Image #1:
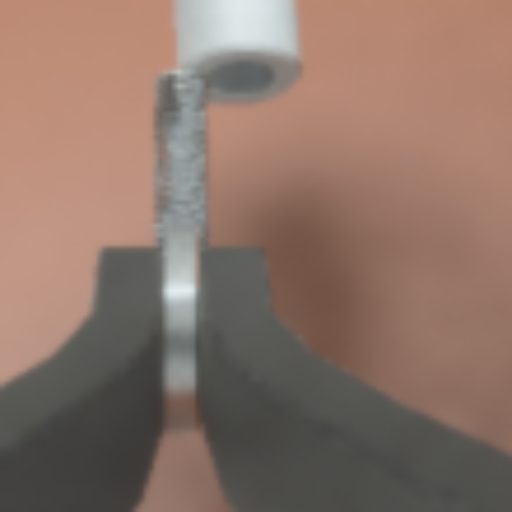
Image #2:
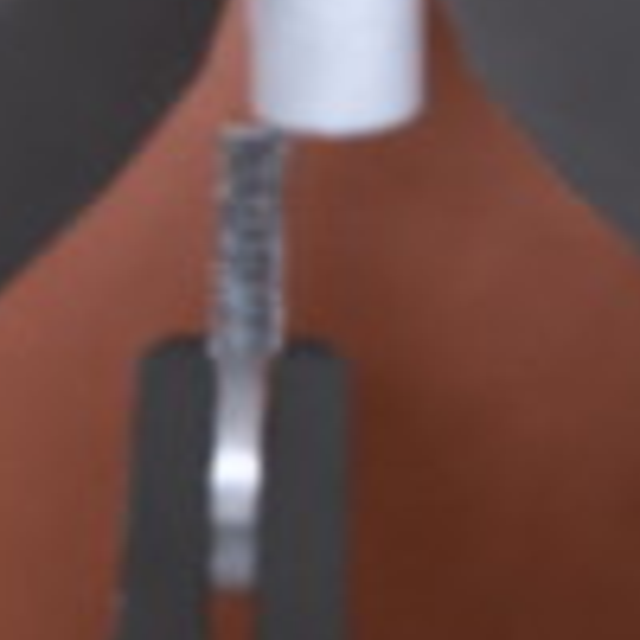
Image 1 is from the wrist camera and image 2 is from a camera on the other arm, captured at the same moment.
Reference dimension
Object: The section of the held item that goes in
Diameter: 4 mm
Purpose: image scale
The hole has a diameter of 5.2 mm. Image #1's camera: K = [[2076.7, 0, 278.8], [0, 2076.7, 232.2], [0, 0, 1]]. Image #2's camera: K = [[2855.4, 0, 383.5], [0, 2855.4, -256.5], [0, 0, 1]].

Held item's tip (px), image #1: (180, 80)
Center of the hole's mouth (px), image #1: (240, 79)
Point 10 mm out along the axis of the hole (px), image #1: (249, 198)
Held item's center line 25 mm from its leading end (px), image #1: (182, 397)
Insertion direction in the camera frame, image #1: [-0.07, -0.91, 0.41]
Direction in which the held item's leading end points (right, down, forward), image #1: [-0.03, -0.91, 0.40]
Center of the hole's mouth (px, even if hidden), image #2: (336, 111)
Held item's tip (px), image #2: (253, 119)
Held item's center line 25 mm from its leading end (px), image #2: (237, 551)
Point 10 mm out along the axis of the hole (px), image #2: (338, 287)
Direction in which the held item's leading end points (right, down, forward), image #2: [0.04, -0.99, -0.15]
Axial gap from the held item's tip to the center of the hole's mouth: 0.0 cm
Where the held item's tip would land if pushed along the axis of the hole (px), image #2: (253, 115)
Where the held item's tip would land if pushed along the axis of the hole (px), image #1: (180, 78)
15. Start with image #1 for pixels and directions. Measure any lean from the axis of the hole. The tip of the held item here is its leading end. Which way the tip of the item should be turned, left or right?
It should be turned to the left.
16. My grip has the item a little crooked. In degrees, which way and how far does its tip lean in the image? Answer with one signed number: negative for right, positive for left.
-2.8°
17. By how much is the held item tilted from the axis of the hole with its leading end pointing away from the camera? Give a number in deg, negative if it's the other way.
-0.6
